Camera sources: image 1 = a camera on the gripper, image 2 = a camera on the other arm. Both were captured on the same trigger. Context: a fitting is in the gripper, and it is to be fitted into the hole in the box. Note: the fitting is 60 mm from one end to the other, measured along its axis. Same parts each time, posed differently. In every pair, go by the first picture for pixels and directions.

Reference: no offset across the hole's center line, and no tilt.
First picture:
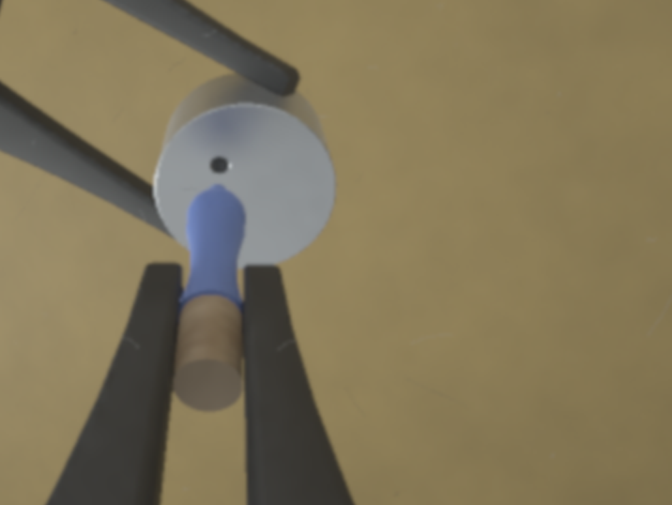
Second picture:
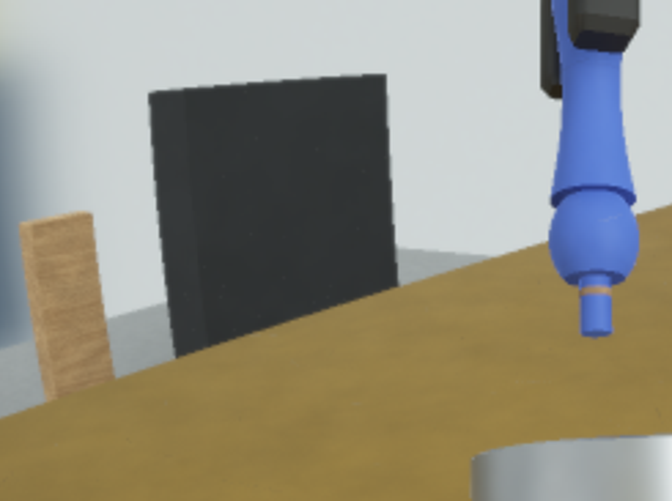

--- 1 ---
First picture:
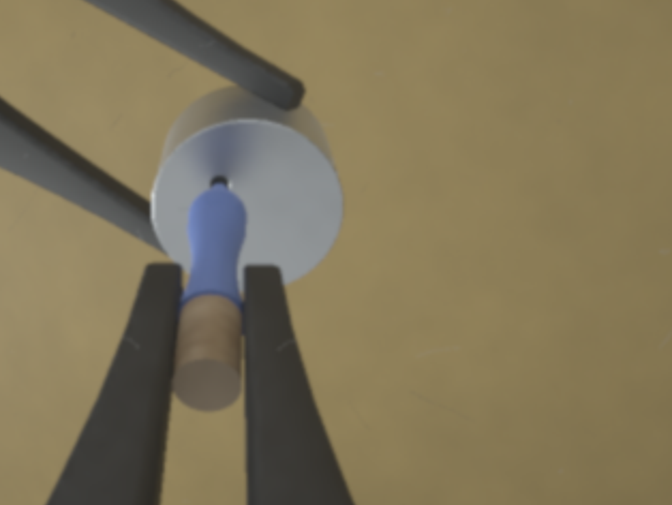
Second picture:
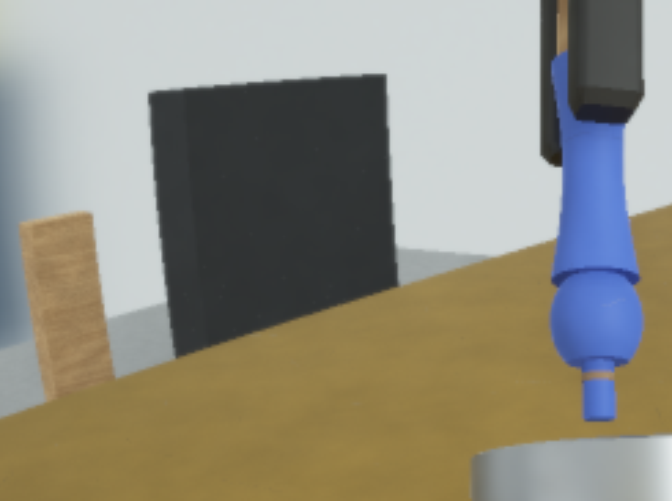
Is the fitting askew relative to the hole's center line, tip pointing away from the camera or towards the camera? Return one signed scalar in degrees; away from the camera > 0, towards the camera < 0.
0

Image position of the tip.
[219, 192]

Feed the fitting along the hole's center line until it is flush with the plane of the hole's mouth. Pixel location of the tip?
[219, 184]

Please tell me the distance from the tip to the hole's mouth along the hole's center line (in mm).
3.6 mm

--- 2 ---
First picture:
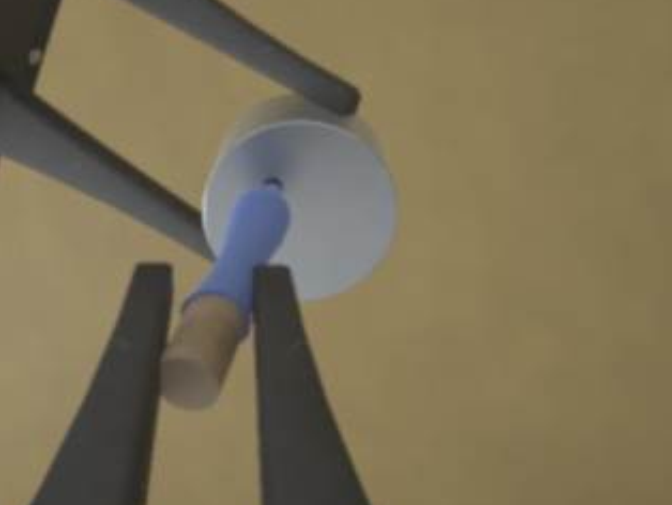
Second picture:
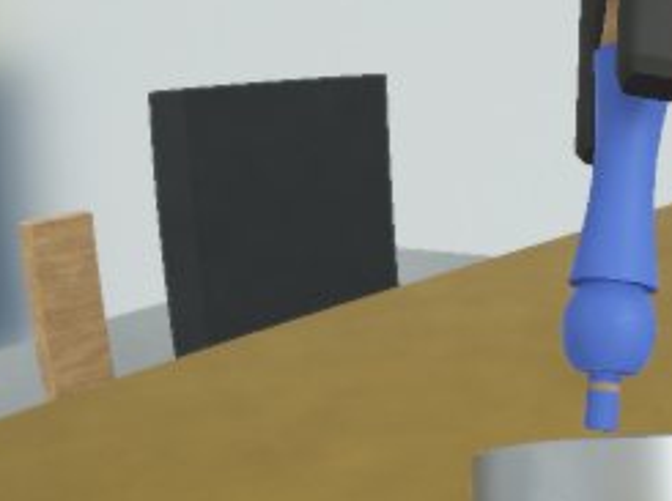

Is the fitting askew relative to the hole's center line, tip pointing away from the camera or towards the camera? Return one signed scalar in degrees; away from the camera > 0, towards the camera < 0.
-6

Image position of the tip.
[272, 191]

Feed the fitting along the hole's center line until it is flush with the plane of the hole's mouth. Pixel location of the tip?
[272, 187]

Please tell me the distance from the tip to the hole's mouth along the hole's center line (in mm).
2.4 mm

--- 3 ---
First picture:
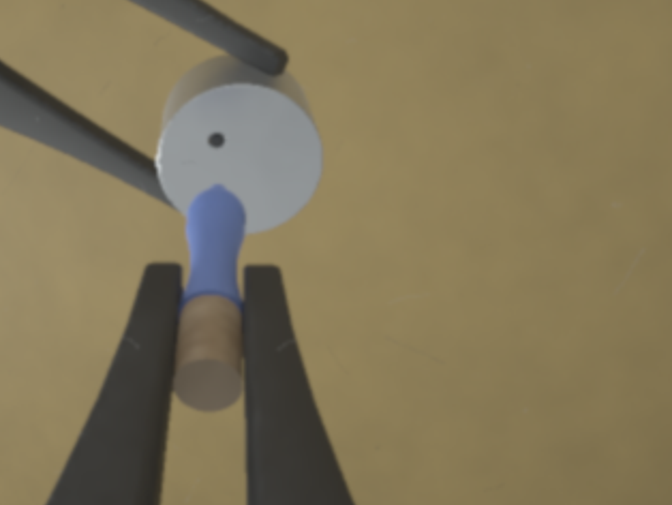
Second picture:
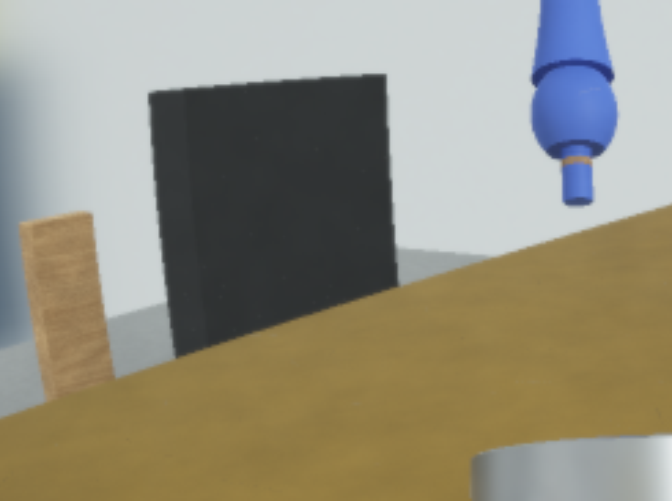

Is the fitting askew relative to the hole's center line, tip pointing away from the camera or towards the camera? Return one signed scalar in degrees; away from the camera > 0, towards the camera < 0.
3

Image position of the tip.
[218, 192]

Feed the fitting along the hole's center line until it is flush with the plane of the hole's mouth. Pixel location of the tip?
[216, 133]

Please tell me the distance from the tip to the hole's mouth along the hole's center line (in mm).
29.8 mm
